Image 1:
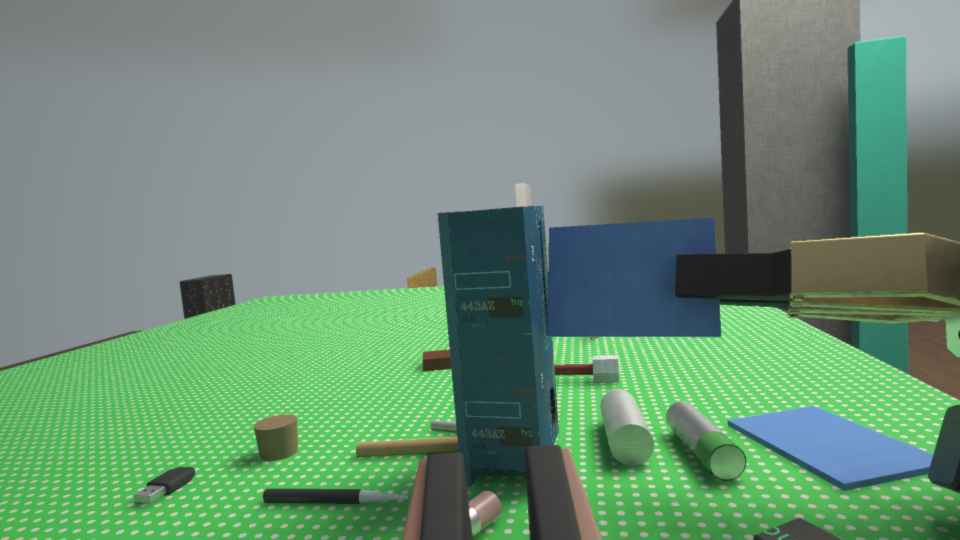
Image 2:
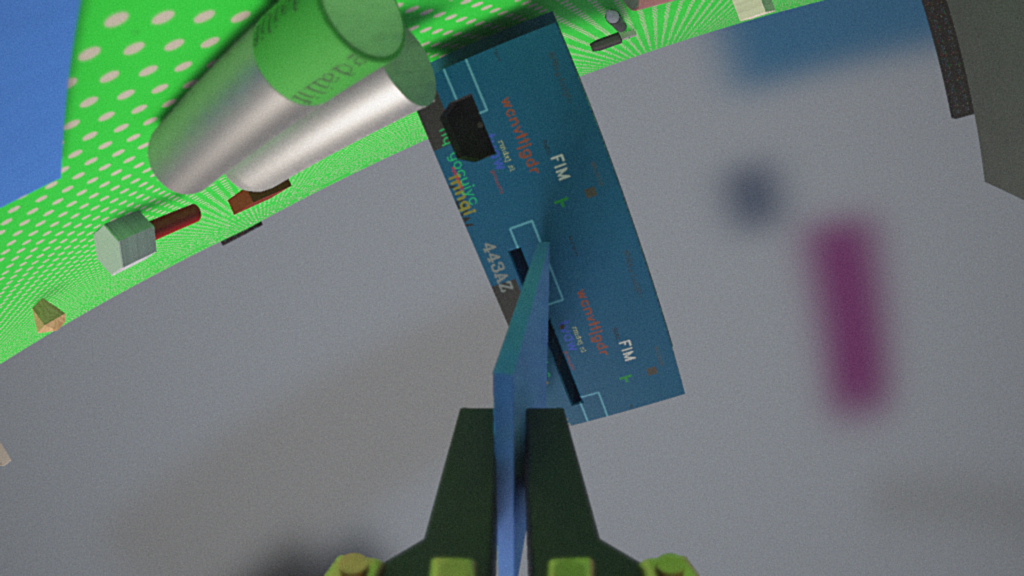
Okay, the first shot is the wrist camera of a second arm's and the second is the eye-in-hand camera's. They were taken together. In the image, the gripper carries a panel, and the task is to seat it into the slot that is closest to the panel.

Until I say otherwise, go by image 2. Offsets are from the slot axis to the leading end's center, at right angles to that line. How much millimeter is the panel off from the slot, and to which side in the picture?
2 mm to the left
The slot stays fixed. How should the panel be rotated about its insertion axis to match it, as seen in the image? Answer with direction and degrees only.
counterclockwise 22 degrees
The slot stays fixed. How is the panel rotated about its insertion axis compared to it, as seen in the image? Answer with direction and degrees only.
clockwise 22 degrees
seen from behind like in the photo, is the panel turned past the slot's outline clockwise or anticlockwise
clockwise
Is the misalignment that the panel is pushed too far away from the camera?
No
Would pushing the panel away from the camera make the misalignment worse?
No
